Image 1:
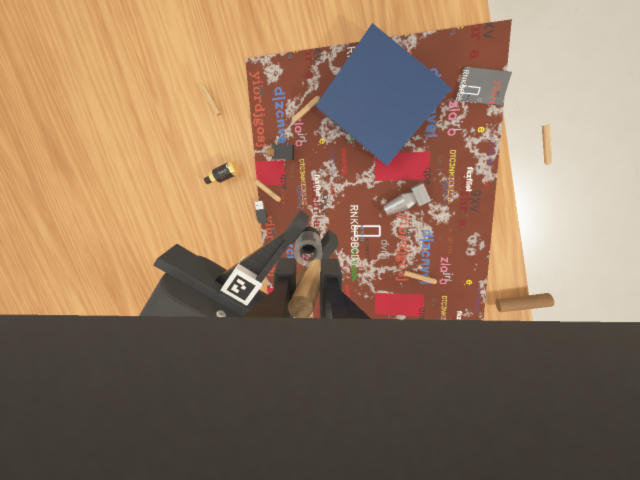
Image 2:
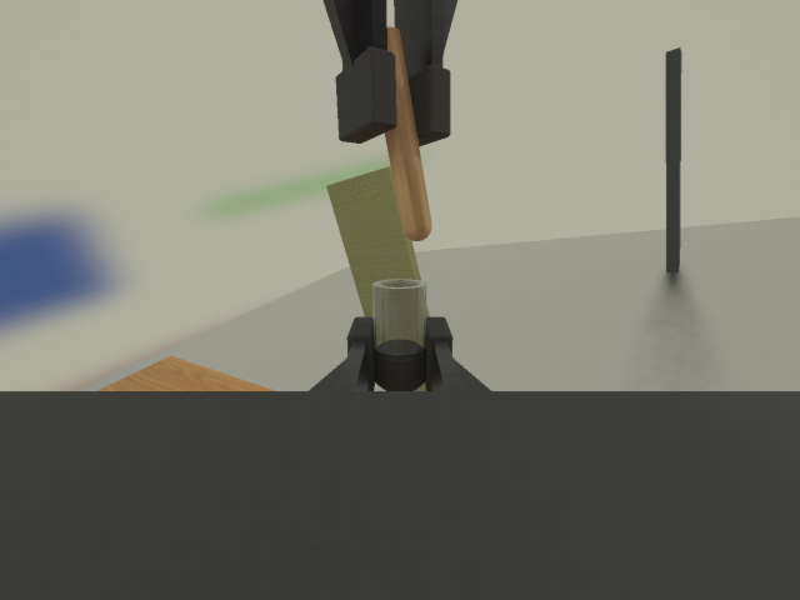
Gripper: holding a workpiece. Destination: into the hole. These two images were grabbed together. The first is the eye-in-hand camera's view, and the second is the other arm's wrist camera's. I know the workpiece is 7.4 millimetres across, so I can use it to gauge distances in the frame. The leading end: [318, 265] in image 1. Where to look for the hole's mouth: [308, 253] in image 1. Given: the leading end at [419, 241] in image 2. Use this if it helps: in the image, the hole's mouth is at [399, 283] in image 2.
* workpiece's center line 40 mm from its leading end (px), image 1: [303, 300]
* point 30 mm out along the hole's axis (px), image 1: [307, 280]
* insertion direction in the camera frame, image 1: [-0.03, -0.30, 0.95]
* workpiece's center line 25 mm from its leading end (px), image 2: [400, 134]
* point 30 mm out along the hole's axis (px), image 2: [399, 156]
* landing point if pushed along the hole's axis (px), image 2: [419, 282]
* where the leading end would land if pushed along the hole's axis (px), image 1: [317, 257]
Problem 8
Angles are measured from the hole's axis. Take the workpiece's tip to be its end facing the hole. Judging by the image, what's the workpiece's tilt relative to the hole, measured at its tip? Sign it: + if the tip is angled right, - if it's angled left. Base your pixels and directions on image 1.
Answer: 8°
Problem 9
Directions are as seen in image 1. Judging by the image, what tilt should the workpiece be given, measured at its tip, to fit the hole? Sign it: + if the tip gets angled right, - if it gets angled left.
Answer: -8°
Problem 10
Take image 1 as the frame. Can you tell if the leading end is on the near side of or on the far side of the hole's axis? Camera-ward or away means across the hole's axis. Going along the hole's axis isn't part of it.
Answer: far side
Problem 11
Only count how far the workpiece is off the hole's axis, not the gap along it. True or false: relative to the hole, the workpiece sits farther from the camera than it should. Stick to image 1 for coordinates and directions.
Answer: True
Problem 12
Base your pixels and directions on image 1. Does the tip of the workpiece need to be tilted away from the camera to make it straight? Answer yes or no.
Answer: no
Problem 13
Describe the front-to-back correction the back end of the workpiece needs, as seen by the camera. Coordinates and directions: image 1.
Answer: Leaning away from the camera
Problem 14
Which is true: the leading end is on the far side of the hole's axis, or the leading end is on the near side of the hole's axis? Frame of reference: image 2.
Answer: far side
